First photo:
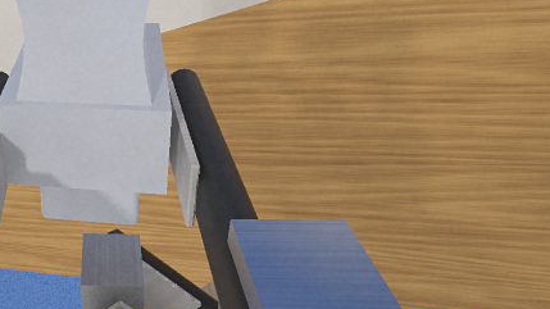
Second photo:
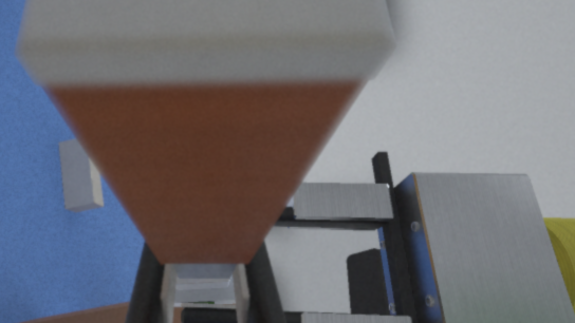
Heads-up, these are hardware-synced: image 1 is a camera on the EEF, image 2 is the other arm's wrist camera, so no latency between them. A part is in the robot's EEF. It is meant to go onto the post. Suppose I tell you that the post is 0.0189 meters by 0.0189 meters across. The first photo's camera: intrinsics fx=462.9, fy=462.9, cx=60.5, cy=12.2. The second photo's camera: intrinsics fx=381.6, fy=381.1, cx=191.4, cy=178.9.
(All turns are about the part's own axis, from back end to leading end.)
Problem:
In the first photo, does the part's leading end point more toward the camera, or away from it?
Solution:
away

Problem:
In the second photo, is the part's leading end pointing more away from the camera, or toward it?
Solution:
toward

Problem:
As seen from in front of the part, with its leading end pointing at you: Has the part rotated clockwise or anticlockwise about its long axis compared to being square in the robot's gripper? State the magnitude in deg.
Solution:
anticlockwise, 4.9°
